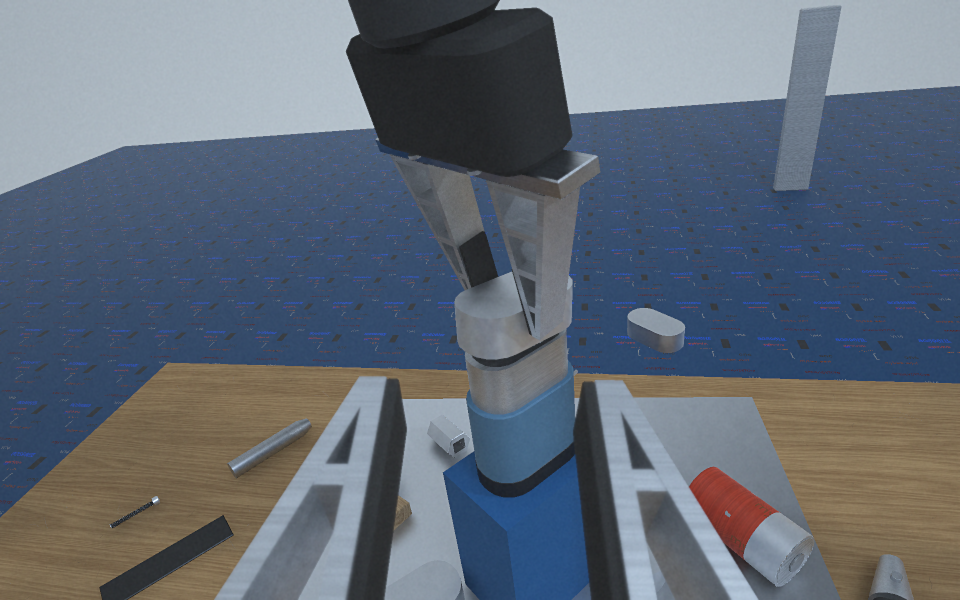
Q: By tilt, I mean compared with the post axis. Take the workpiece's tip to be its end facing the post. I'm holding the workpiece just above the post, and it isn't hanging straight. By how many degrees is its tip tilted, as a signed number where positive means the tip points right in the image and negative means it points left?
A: -4°

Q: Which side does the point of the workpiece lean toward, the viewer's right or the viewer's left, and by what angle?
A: The viewer's left, 4°

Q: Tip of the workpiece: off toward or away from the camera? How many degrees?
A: Toward, 3°

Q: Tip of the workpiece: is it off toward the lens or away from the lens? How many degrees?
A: Toward the lens, 3°

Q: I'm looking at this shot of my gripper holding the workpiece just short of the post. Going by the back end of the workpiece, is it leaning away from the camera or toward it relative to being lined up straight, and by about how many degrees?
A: Away from the camera, 3°

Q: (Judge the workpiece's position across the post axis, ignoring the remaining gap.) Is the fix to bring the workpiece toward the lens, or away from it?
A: Away from the lens, 5.2 mm.
